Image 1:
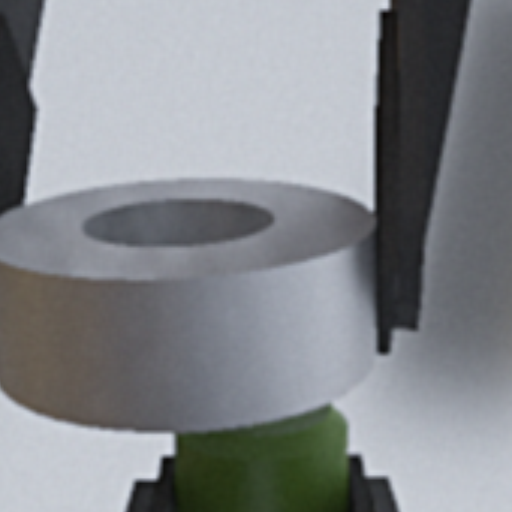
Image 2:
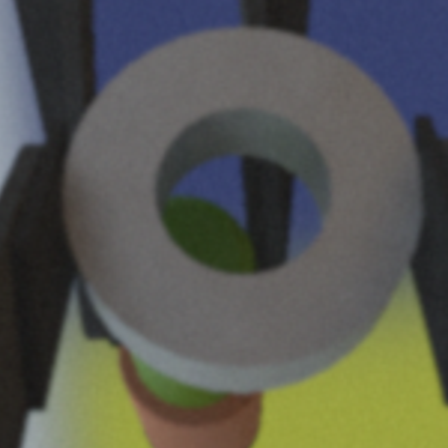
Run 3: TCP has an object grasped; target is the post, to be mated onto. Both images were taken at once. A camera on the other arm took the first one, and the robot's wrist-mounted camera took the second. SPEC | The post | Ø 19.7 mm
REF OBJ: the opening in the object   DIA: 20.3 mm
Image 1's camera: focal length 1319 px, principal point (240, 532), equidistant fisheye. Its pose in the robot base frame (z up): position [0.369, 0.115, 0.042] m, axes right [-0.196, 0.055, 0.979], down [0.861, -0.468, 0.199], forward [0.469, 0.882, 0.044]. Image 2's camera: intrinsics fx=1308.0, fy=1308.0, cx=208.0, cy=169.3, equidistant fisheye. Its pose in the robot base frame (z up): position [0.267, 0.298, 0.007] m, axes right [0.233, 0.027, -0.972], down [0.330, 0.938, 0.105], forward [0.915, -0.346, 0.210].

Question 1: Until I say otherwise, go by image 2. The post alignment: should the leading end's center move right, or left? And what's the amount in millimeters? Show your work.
Leading end at (241, 230), post at (178, 261)
Gap along the axis ≈ 6.6 mm
Pushed straight on, it lands at (241, 245)
Its miss has a component of 63.0 px right
Scale that way ≈ 7.71 px/mm
Offset = 63.0 / 7.71 = 8.2 mm
Answer: left, 8.2 mm
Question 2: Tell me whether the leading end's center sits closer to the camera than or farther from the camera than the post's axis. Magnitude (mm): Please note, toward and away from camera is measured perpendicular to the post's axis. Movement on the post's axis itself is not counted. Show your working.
Image 2: leading end at (241, 230), post at (178, 261)
Image 1: leading end at (184, 357), post at (260, 407)
Let g be the gap along the axis, d the offset away from image 2's camera, and s the offset to the right in image 2
s ≈ 8.2 mm
In image 2 it looks 2.7 mm out along the axis: 0.28 g + 0.96 d - 0.08 s = 2.7
In image 1 it looks 5.5 mm out along the axis: 0.92 g - 0.38 d = 5.5
Solving: g = 6.6 mm, d = 1.6 mm
Answer: farther, 1.6 mm
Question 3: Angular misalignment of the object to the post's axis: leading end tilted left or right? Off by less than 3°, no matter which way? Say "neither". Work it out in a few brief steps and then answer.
Leading end at (241, 230)
10 mm back along its center line: (242, 204)
If it were straight, that would be at (241, 205)
The difference has a component of 1.0 px right
At about 8.47 px/mm, that's 1.0 / 8.47 = 0.1 mm
Its back end leans asin(0.1 / 10) = 1° that way, so its leading end points left
Answer: neither
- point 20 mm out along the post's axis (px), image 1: (258, 233)
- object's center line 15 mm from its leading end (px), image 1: (177, 224)
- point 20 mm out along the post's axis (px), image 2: (171, 213)
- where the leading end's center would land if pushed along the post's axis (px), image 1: (186, 413)
